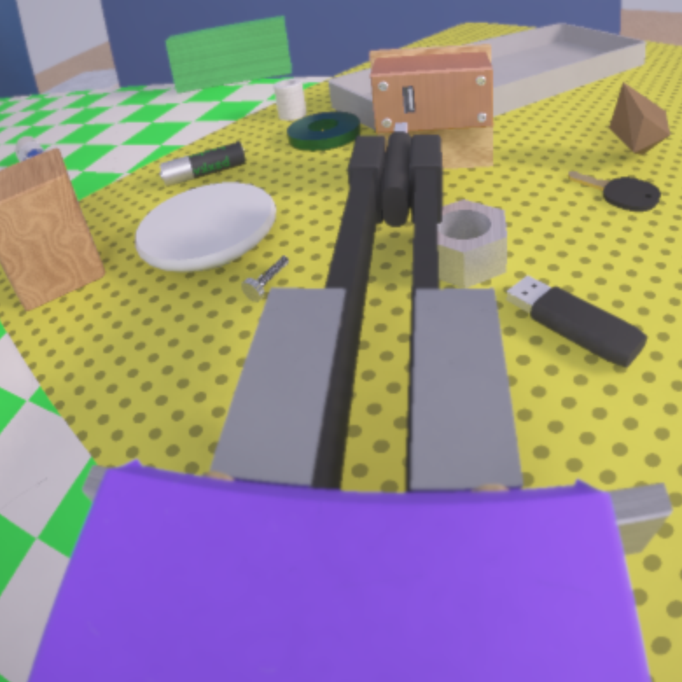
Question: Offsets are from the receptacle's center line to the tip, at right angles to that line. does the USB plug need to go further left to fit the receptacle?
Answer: no
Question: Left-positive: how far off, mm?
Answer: 1 mm
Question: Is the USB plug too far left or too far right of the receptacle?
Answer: left
